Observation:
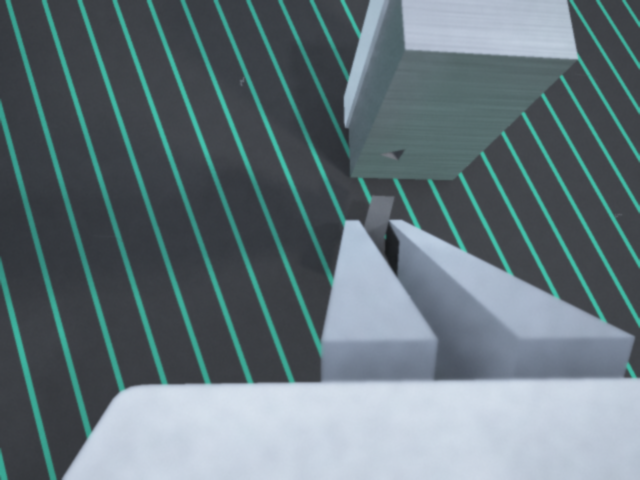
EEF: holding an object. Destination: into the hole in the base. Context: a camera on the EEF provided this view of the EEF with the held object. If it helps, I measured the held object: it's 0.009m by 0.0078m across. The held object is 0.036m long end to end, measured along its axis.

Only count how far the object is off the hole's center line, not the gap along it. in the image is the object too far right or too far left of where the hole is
too far left
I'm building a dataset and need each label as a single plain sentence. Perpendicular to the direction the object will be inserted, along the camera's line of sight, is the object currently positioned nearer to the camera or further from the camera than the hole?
It is positioned further from the camera.
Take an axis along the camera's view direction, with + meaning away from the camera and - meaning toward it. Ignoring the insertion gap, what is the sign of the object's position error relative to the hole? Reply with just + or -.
+
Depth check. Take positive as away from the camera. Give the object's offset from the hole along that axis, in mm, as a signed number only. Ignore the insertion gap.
+5
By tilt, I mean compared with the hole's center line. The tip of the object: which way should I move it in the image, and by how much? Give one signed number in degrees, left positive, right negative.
16°
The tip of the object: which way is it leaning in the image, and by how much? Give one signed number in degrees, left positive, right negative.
-16°
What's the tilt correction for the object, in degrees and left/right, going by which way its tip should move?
16° left
